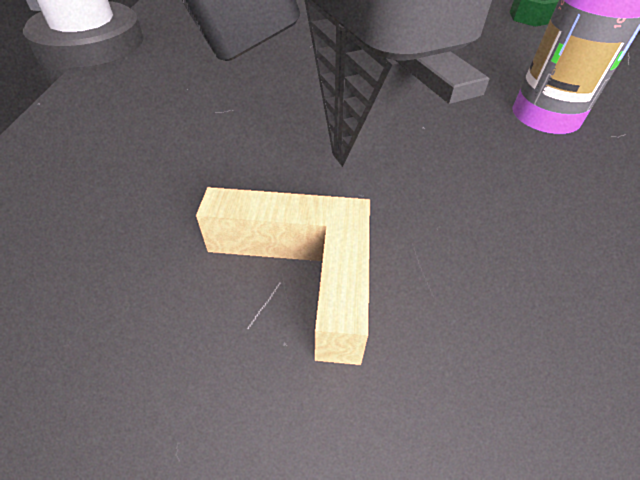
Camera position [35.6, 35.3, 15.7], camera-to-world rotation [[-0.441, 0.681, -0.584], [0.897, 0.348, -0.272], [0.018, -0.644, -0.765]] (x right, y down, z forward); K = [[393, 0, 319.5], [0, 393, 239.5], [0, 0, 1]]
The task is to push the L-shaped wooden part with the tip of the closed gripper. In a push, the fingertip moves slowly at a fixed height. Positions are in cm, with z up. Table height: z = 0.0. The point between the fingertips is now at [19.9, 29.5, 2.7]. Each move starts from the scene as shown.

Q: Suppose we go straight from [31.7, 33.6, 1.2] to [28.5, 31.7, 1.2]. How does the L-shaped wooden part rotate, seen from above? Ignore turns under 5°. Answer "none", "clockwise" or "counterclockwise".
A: none

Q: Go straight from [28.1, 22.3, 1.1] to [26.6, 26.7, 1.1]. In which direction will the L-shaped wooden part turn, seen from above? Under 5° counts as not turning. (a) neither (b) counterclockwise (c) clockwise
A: a

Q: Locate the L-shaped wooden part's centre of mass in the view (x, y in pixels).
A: [307, 250]
